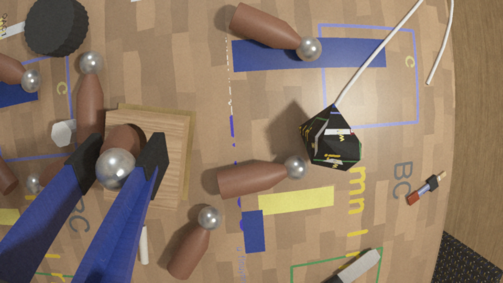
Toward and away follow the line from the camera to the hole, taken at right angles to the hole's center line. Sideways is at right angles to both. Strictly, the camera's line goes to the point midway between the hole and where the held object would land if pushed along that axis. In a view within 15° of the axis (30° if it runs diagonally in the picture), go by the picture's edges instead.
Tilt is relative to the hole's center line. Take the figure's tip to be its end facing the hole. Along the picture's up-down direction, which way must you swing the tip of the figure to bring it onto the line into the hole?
Downward

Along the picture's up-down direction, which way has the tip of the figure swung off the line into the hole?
Upward

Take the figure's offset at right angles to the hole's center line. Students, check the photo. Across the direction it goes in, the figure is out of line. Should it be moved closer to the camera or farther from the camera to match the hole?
Closer

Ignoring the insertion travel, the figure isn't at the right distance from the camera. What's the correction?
Bring it closer to the camera.

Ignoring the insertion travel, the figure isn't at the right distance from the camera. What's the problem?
It's too far from the camera.

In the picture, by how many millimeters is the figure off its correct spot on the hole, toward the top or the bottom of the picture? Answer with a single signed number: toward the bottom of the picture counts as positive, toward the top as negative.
-2 mm

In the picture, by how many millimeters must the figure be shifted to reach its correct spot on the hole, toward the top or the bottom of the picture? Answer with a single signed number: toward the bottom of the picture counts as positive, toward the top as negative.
+2 mm

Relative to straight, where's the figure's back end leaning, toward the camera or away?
It's leaning toward the camera.

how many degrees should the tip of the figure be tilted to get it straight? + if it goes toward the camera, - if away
+14°
